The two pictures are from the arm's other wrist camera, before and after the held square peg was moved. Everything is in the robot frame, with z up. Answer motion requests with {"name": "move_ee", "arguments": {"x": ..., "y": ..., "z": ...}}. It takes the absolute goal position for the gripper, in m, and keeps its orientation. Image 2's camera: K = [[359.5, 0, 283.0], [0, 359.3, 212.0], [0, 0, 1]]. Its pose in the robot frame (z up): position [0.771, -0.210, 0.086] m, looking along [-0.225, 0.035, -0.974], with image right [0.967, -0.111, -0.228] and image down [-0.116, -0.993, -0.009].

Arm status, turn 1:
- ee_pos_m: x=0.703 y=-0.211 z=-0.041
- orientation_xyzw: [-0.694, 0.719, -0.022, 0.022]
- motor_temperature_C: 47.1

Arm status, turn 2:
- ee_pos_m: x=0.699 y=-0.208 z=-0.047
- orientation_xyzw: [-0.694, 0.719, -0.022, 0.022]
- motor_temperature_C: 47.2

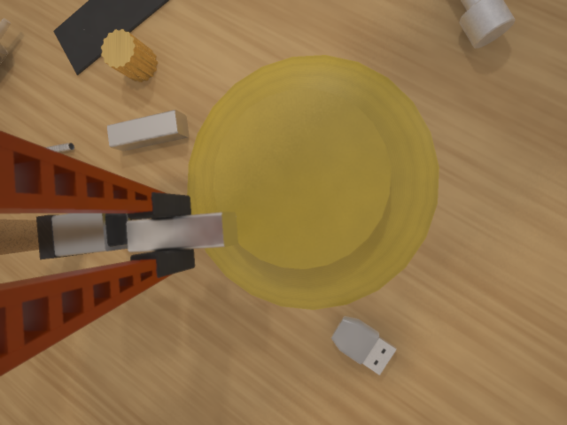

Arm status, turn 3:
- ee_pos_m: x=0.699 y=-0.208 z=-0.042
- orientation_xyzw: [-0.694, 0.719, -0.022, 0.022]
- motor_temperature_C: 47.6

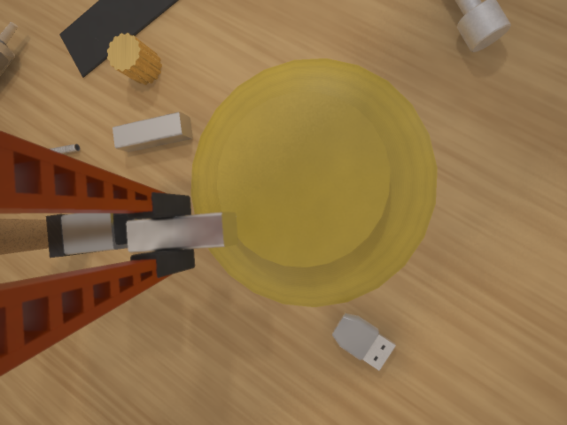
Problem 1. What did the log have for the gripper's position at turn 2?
x=0.699 y=-0.208 z=-0.047

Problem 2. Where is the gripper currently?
x=0.699 y=-0.208 z=-0.042

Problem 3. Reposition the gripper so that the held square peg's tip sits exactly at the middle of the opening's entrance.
{"name": "move_ee", "arguments": {"x": 0.694, "y": -0.205, "z": -0.041}}
